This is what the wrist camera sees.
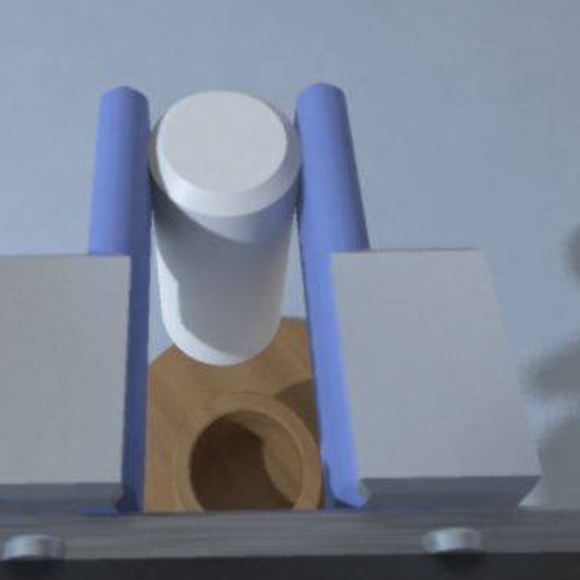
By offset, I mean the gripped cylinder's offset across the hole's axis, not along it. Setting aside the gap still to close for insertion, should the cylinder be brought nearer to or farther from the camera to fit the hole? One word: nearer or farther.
nearer
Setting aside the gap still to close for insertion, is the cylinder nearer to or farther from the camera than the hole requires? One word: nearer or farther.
farther
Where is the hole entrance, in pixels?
(247, 467)
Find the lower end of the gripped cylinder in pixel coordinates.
(221, 311)
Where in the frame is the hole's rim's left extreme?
(190, 462)
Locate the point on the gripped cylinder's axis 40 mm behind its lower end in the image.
(223, 175)
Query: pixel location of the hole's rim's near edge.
(244, 530)
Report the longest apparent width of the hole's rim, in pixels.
122 px
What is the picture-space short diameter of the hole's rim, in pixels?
112 px
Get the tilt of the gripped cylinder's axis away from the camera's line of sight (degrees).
25°
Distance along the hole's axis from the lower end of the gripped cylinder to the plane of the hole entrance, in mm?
67.4 mm
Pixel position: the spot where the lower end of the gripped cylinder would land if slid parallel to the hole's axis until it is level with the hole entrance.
(219, 447)
